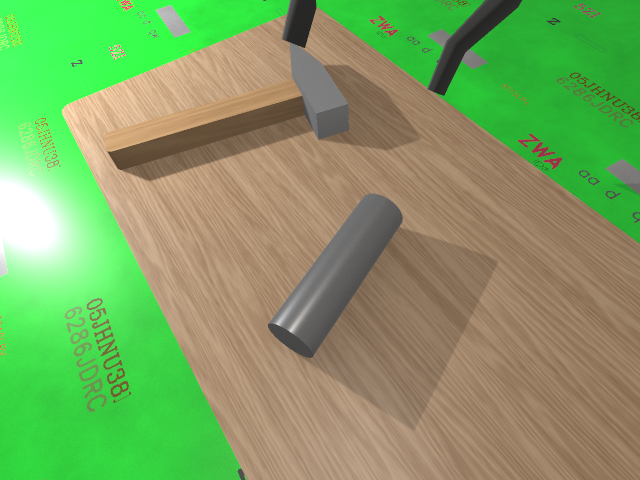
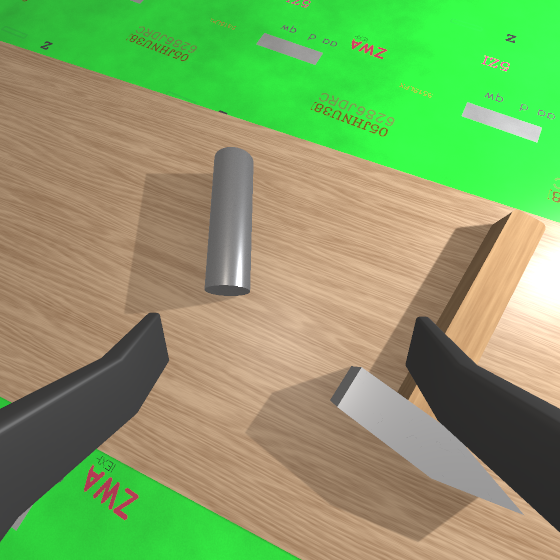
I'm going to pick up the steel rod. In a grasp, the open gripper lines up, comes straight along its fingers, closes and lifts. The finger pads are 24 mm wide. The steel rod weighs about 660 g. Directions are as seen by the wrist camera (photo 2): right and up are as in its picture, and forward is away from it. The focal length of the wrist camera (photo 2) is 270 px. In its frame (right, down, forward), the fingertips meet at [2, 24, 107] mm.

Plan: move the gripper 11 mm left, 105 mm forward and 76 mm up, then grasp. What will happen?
It's held firmly, and lifts cleanly.

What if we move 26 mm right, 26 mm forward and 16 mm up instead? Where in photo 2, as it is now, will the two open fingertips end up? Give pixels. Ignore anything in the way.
[240, 294] and [438, 296]

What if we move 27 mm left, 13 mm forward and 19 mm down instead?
[117, 373] and [334, 377]
